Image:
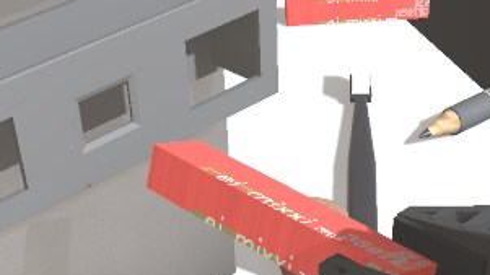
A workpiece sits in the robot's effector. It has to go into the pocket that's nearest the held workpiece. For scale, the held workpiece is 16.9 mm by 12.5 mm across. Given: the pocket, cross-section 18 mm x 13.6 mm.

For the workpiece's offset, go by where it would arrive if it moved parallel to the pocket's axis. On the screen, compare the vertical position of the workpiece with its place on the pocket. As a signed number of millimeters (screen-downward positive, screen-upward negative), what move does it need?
-3.8 mm
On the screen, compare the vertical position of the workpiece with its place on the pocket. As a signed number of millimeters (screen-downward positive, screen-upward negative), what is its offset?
+3.8 mm
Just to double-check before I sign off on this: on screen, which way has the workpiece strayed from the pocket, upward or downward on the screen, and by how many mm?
Downward, 3.8 mm
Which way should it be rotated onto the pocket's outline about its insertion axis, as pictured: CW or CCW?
CCW
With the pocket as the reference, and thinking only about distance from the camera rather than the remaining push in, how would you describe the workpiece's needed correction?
Closer to the camera
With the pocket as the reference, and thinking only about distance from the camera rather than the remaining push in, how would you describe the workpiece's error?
Further from the camera than the target
